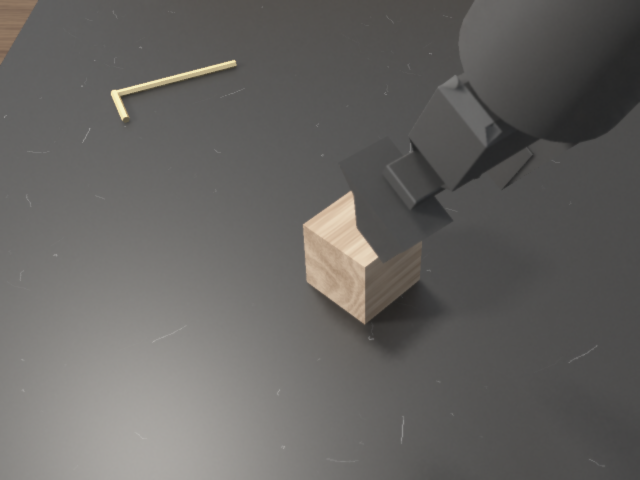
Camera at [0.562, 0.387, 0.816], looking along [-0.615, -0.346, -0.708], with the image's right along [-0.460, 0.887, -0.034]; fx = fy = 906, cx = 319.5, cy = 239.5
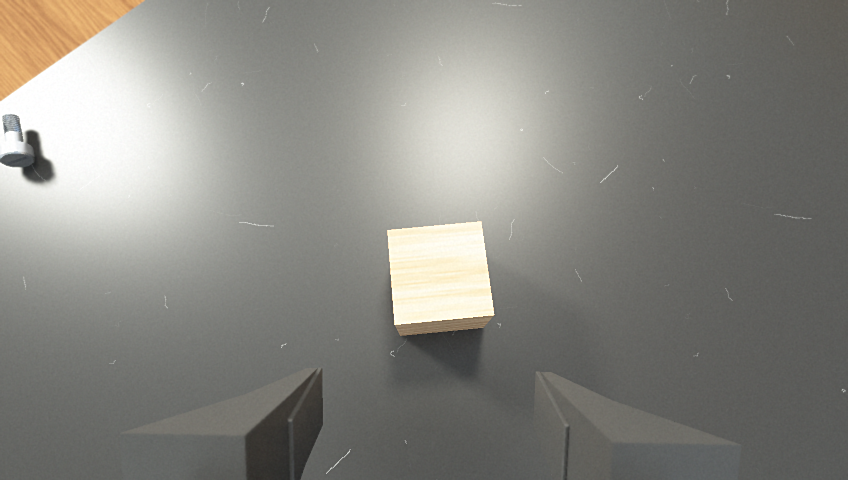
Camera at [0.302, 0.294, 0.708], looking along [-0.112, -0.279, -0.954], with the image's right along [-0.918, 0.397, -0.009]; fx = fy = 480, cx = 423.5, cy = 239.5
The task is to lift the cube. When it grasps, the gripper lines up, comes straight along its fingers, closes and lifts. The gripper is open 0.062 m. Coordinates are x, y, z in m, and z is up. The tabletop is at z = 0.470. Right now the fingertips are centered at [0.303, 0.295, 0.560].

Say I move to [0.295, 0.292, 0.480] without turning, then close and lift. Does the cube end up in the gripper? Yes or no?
No

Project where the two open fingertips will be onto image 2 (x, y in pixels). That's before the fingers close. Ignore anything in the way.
[373, 379] and [509, 381]
